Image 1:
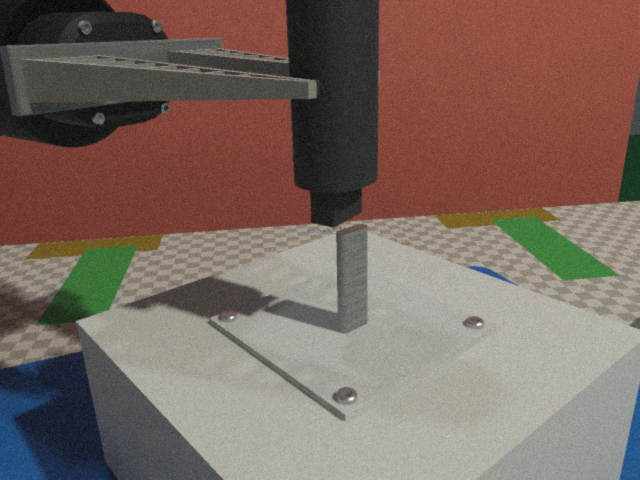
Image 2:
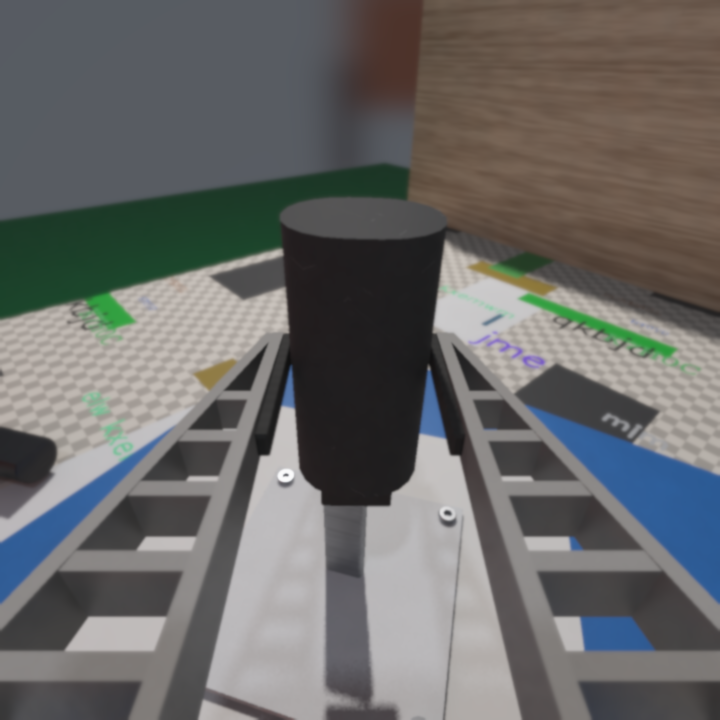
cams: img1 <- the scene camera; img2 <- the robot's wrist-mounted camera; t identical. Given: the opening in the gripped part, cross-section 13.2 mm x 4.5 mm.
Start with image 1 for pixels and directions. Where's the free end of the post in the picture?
[352, 229]
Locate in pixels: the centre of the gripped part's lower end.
[337, 217]
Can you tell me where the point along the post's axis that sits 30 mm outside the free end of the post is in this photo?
[351, 143]
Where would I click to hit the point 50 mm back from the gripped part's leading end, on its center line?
[334, 66]
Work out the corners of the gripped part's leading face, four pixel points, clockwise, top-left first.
[310, 223], [339, 208], [362, 212], [334, 228]
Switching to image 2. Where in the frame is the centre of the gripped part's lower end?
[356, 492]
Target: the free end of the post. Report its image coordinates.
[345, 490]
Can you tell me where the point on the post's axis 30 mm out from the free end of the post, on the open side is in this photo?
[345, 409]
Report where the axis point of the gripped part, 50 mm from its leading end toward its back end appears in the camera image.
[360, 333]
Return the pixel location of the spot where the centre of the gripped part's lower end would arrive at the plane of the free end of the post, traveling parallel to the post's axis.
[355, 502]
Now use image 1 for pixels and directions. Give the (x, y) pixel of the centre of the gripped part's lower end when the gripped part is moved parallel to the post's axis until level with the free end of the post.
[337, 229]
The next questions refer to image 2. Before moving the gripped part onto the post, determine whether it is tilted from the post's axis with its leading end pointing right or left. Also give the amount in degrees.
0°
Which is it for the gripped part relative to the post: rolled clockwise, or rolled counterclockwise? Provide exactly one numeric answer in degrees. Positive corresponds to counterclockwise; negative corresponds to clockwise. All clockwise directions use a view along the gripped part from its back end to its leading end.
15
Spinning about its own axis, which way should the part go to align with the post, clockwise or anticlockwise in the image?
It should go clockwise.
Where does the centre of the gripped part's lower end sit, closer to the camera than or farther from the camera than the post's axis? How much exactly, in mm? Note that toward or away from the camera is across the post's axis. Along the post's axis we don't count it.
Closer, 4.1 mm
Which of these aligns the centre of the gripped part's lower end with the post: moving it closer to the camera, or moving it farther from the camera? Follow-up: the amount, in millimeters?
Farther, 4.1 mm
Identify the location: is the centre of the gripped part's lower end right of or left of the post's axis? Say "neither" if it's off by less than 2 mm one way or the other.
Right
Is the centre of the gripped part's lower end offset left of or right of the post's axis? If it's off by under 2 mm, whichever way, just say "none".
Right
